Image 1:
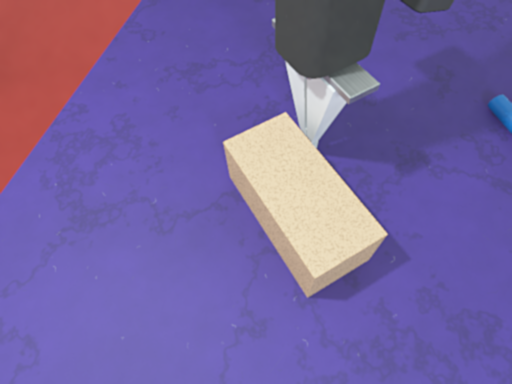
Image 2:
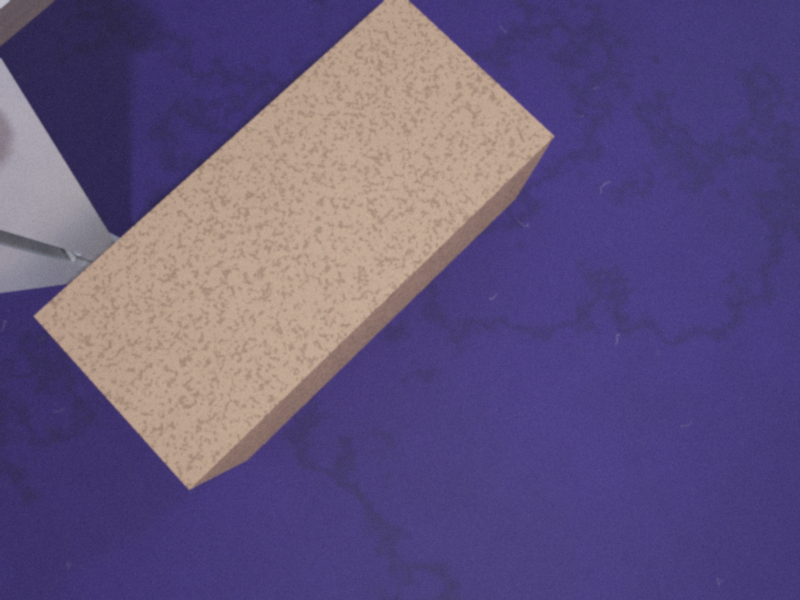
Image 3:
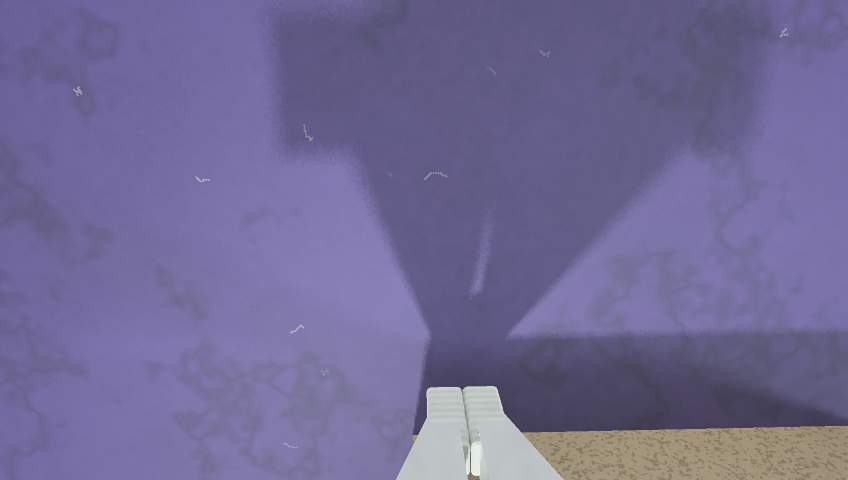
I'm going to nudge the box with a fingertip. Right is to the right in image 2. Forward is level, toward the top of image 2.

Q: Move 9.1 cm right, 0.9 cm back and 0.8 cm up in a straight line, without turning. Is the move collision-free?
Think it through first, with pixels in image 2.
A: Path of the gripper's tip: (106, 262) to (382, 286)
Height above the table: 1.2 cm to 2.1 cm
After 1.6 cm, a finger hits the box at (151, 211).
Answer: No.
